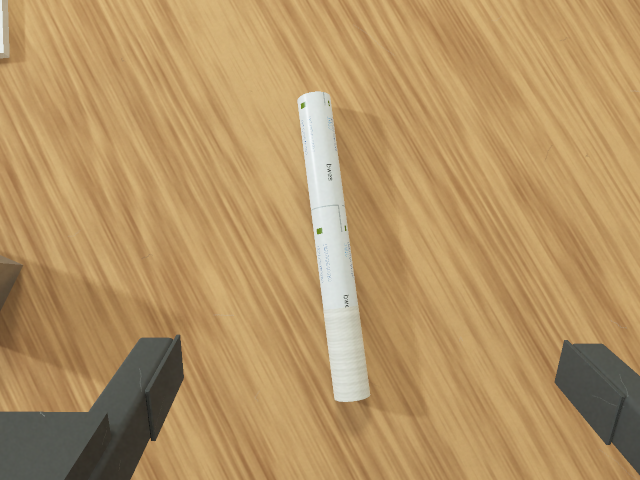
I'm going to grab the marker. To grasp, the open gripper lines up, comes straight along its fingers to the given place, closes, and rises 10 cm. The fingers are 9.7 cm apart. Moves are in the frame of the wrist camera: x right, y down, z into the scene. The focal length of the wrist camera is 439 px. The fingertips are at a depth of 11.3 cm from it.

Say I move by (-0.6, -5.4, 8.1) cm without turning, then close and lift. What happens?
The fingers miss it, and close on air.
